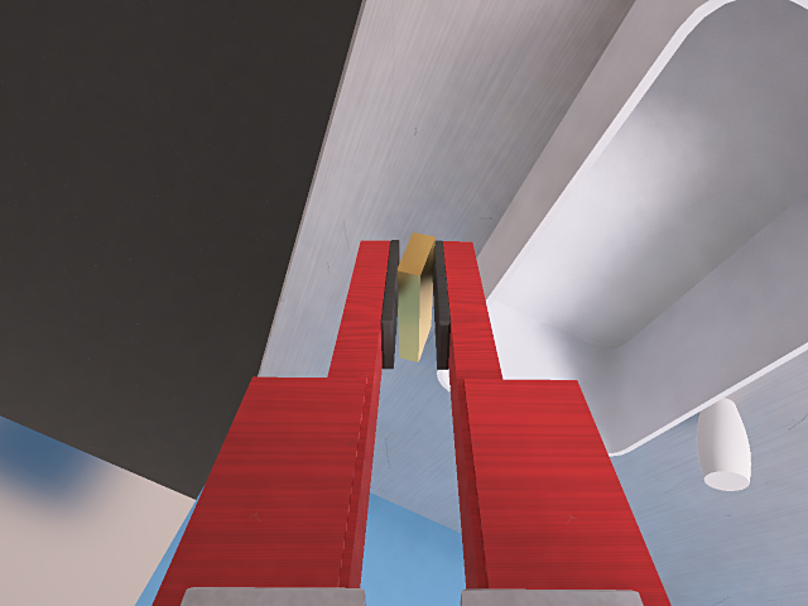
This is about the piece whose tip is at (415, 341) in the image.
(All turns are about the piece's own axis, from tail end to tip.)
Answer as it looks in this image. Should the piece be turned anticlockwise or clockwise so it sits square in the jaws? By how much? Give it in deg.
16° anticlockwise

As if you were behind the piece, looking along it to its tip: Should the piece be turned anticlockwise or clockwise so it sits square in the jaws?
anticlockwise

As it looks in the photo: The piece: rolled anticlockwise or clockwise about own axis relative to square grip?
clockwise
